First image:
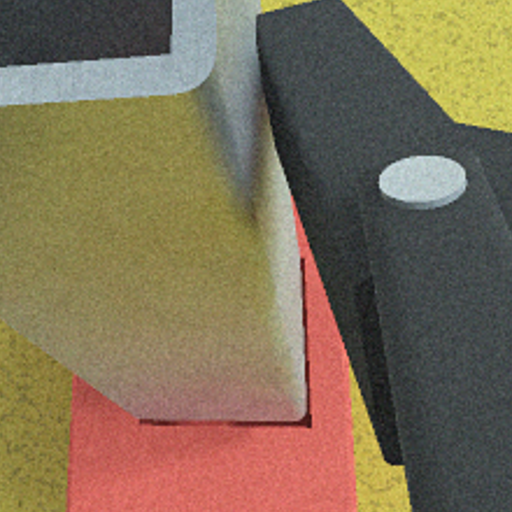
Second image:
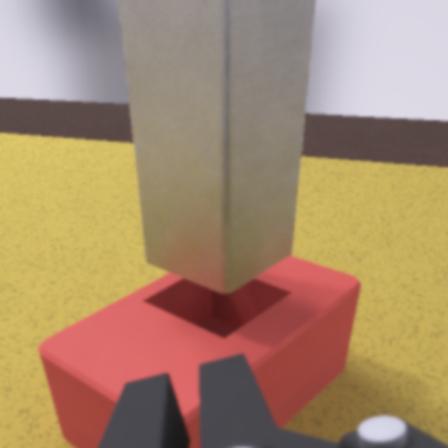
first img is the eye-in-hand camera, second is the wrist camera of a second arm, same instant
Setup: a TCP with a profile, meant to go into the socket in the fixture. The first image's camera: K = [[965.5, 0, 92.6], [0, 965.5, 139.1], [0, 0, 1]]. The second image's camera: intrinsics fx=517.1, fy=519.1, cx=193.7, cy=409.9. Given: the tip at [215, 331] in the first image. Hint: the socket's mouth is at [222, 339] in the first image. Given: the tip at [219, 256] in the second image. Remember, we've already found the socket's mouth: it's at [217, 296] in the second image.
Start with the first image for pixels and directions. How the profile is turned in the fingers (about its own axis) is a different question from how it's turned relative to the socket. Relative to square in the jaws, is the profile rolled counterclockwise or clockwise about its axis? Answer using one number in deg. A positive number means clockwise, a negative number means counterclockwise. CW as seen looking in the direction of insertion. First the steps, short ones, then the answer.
Across its tip, its midline runs from [130, 331] to [303, 330]
Square in the fingers, that would run from [131, 349] to [300, 312]
So it's rolled about 12° clockwise
=> 12
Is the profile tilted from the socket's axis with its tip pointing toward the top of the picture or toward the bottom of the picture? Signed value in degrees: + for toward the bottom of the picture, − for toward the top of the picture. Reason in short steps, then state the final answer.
Tip at [215, 331]
50 mm back along its center line: [166, 243]
If it were straight, that would be at [166, 244]
The difference has a component of 1.1 px toward the top of the picture
At about 7.49 px/mm, that's 1.1 / 7.49 = 0.1 mm
Its tail end leans asin(0.1 / 50) = 0° that way
=> 0
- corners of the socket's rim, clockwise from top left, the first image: [142, 261], [304, 256], [311, 427], [138, 425]
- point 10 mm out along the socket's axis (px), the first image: [215, 327]
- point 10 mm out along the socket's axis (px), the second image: [217, 264]
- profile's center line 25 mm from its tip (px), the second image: [218, 160]
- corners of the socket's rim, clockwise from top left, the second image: [141, 300], [211, 262], [292, 292], [224, 338]
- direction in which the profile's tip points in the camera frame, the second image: [0.04, 0.75, 0.67]
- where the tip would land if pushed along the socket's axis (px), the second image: [219, 295]
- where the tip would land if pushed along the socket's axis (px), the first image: [223, 345]
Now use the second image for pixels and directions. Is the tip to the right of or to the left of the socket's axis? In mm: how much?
0.6 mm right
